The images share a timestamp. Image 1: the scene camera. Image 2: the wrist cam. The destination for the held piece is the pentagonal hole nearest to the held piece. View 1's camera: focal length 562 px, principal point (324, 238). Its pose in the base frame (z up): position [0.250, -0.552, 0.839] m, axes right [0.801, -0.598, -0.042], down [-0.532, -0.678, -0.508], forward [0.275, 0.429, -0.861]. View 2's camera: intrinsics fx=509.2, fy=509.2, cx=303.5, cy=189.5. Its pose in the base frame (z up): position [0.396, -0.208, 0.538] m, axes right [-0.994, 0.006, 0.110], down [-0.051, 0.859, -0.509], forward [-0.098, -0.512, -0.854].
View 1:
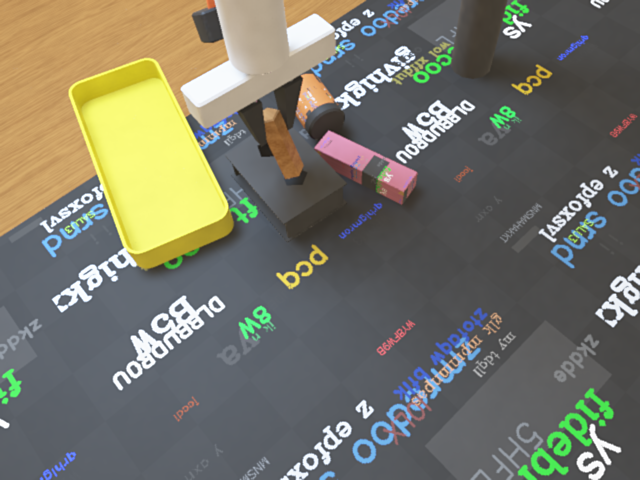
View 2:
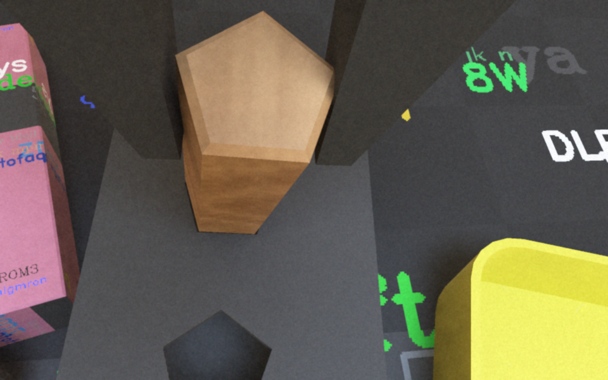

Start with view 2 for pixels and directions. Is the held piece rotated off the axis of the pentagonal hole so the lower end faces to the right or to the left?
Left

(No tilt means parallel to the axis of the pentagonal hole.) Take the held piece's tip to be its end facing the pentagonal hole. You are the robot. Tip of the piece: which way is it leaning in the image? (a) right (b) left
b
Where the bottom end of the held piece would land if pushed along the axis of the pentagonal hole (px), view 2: (229, 205)
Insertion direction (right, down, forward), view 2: [-0.11, 0.51, 0.85]
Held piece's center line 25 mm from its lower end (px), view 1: (283, 151)
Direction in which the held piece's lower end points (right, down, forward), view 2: [-0.20, 0.22, 0.95]
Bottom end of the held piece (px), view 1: (292, 171)

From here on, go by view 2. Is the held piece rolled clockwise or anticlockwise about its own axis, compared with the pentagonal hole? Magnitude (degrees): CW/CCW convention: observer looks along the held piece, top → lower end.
1° anticlockwise
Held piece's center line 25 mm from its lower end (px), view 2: (236, 170)
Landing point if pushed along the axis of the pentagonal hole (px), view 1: (293, 174)

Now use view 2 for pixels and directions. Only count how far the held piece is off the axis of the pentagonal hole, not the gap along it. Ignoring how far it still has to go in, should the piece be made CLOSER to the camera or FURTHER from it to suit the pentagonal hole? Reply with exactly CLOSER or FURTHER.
FURTHER

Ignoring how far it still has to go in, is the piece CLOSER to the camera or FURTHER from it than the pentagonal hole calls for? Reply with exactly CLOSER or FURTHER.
CLOSER
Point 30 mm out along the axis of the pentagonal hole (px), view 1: (291, 155)
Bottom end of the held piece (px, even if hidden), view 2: (228, 196)
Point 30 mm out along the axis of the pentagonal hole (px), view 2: (227, 127)

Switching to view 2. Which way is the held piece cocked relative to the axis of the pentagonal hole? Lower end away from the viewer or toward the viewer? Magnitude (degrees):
18° away

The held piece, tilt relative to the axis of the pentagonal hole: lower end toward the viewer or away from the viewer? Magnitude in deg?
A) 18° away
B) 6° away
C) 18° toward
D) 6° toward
A
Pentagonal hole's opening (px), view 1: (294, 176)
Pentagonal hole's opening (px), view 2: (229, 197)
